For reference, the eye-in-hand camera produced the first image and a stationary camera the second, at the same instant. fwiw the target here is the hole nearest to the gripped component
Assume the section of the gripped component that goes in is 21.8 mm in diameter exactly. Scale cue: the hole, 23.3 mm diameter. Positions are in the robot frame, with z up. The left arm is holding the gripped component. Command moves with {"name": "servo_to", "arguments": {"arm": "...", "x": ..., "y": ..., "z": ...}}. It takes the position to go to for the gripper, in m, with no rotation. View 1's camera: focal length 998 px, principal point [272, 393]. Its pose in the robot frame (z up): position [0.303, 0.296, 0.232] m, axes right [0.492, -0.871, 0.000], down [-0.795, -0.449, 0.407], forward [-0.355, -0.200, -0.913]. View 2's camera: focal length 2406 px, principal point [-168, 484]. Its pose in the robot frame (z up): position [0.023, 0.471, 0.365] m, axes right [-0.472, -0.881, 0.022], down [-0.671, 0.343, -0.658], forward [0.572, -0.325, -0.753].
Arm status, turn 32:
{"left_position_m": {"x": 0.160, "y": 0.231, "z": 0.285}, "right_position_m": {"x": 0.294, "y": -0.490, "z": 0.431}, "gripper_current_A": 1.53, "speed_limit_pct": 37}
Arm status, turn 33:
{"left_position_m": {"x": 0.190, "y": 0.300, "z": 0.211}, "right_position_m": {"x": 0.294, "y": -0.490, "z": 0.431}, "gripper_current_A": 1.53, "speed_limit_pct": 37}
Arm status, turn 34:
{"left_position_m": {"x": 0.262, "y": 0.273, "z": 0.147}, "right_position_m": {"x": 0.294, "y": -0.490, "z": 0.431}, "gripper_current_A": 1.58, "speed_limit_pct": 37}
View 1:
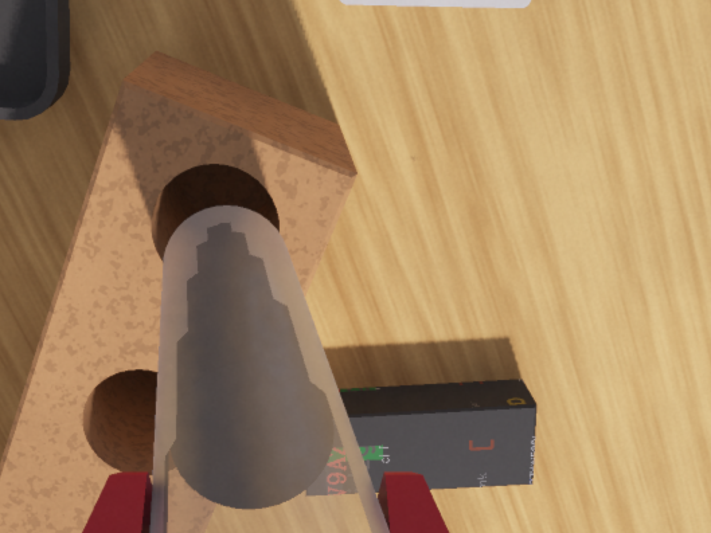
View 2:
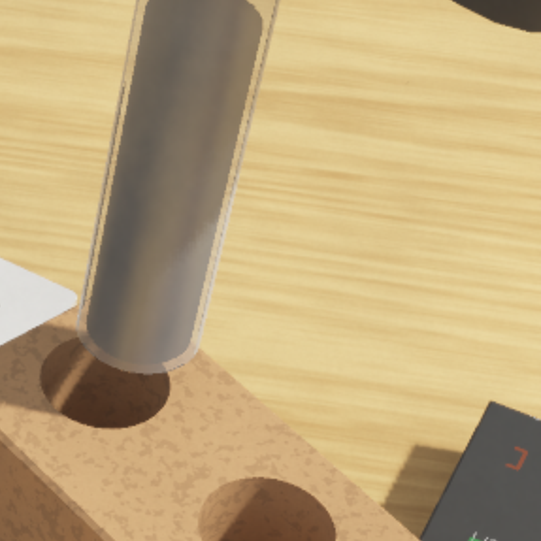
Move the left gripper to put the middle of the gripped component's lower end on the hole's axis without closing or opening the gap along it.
{"name": "servo_to", "arguments": {"arm": "left", "x": 0.264, "y": 0.277, "z": 0.147}}
